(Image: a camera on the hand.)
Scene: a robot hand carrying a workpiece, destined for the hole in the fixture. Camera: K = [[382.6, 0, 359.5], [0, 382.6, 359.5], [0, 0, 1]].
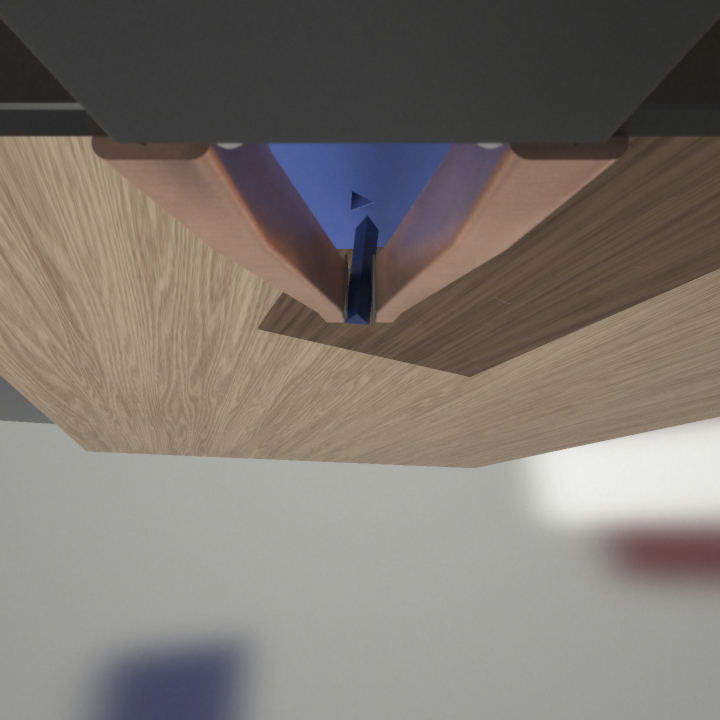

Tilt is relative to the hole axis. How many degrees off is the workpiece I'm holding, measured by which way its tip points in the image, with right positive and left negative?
7°
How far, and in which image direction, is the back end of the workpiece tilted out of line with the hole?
7° to the left
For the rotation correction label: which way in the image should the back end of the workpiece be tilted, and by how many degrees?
Right, 7°
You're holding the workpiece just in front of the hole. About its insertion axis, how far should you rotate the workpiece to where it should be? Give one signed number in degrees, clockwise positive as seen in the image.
-26°
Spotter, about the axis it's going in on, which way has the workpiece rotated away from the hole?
Clockwise
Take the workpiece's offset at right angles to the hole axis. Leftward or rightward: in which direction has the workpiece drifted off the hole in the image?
Rightward
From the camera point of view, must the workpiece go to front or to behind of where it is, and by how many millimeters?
To front, 6.9 mm
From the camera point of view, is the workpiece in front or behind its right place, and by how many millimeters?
Behind, 6.9 mm
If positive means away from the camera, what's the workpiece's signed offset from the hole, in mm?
+6.9 mm
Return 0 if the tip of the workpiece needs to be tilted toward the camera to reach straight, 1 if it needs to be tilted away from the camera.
1
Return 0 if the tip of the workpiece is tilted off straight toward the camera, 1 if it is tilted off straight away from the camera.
0
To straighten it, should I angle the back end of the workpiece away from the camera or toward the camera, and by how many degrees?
Toward the camera, 3 degrees
